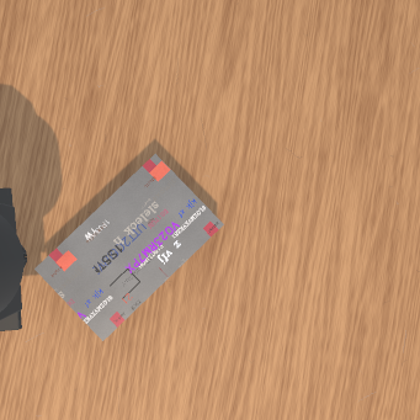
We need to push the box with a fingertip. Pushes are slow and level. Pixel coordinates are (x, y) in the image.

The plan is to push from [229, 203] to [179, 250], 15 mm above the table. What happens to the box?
It slides, and turns clockwise by about 20° (seen from above).
